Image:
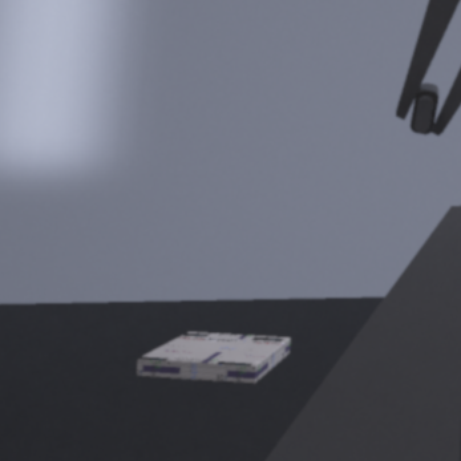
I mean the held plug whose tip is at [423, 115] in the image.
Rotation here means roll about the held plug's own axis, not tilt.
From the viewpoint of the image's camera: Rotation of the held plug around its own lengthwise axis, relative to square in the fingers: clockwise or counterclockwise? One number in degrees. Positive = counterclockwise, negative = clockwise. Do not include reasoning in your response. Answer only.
14
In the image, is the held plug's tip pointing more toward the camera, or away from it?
toward
